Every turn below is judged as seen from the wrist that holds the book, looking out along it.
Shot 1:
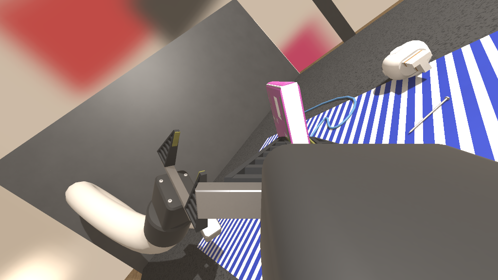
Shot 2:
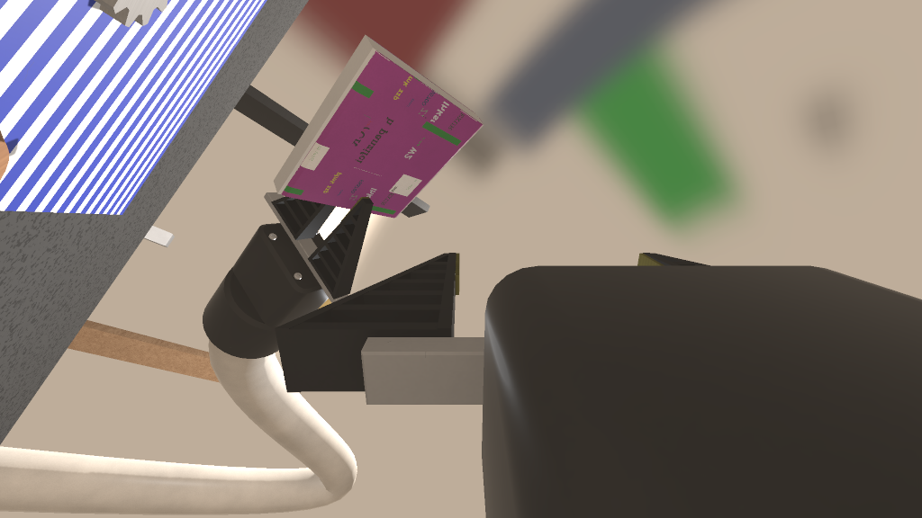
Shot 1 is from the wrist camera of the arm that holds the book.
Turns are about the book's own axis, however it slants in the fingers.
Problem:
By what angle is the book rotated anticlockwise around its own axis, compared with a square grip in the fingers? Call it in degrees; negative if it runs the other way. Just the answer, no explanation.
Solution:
+16
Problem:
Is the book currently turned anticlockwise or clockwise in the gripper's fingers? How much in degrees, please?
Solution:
Anticlockwise, 16 deg
